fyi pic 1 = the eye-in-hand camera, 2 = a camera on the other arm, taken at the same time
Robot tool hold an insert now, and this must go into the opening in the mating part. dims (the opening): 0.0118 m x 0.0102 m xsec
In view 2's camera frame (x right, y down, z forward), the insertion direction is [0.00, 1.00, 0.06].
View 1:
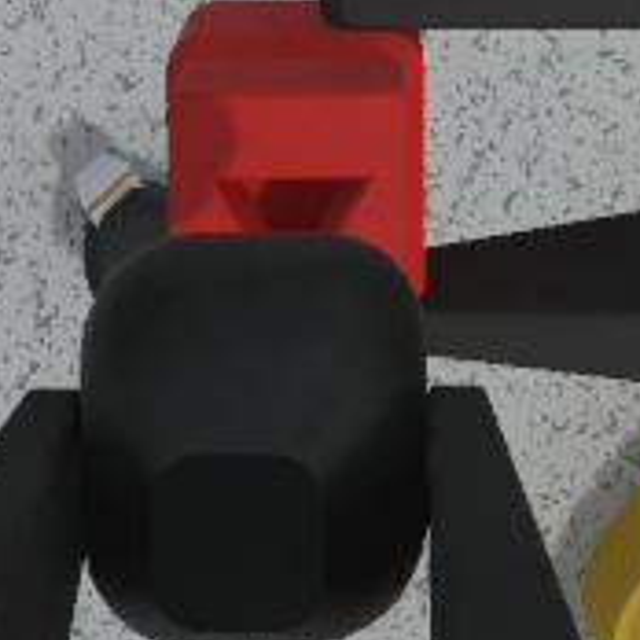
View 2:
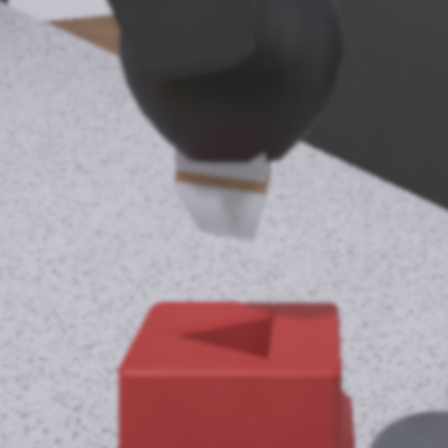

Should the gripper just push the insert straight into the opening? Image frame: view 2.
Yes. It's lined up and straight, so push it straight in.
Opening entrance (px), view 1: (287, 224)
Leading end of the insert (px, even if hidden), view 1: (278, 282)
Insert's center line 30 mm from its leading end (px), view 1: (238, 539)
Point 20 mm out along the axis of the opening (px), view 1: (268, 349)
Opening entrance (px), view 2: (237, 332)
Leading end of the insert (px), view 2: (237, 232)
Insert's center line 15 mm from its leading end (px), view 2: (236, 83)
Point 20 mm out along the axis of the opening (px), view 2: (236, 135)
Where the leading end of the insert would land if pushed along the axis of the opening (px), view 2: (237, 332)
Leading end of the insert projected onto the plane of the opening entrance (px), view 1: (287, 224)
